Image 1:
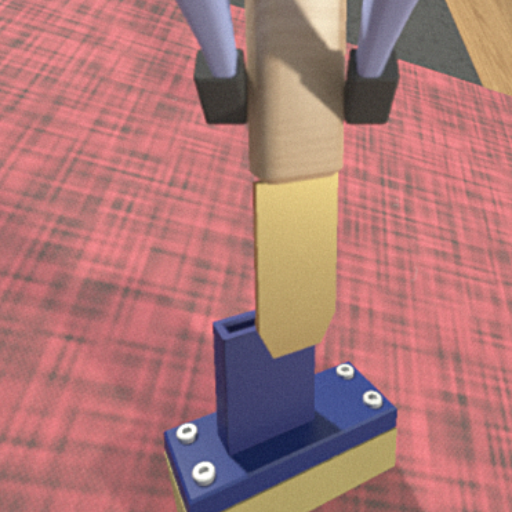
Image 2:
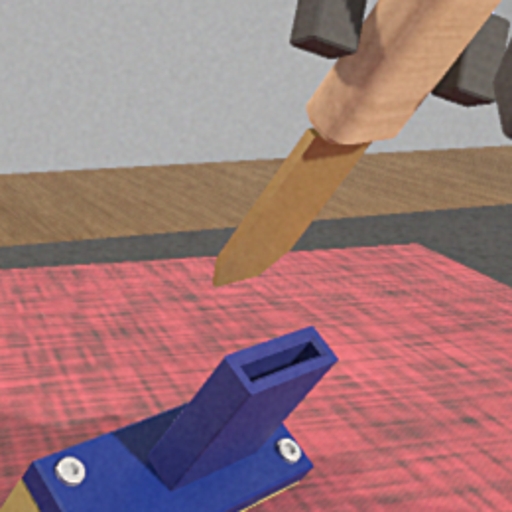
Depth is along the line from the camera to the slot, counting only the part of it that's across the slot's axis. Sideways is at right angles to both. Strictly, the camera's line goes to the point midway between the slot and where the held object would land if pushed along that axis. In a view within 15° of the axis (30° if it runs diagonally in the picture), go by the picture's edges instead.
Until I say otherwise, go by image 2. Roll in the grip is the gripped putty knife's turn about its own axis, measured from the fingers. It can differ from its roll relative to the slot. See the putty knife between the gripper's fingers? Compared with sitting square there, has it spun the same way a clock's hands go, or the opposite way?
It has spun the opposite way to a clock's hands, by 28°.

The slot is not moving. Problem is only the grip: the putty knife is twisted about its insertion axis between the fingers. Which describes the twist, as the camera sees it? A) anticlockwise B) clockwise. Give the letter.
A

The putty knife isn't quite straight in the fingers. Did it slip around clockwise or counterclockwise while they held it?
It slipped around counterclockwise, 28 degrees.

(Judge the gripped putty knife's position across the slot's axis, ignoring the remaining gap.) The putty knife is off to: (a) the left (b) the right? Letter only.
a

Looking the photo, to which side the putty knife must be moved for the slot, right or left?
Right

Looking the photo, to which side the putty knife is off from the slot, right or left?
Left

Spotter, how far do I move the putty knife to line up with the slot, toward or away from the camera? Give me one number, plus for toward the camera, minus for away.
+7.8 mm

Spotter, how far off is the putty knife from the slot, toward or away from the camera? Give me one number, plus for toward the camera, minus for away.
-7.8 mm

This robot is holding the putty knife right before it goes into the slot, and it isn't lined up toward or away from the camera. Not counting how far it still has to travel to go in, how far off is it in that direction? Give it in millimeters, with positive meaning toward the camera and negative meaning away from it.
-7.8 mm
